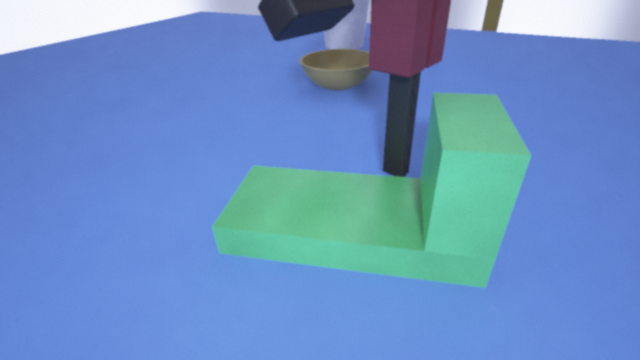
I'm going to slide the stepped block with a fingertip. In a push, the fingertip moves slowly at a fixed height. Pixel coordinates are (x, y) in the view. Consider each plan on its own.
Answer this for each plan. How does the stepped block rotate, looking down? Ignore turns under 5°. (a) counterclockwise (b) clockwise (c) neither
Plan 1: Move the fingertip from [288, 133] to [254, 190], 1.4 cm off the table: a
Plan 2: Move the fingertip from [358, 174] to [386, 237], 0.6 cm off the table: a
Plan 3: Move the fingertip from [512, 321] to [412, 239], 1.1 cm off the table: a
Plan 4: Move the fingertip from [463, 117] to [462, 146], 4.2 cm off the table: b
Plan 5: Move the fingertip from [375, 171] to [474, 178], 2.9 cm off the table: b
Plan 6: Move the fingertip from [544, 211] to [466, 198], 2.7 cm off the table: c
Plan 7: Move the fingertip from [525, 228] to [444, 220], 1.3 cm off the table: c
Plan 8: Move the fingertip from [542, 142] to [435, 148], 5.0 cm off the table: c
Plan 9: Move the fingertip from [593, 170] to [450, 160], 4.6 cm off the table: c
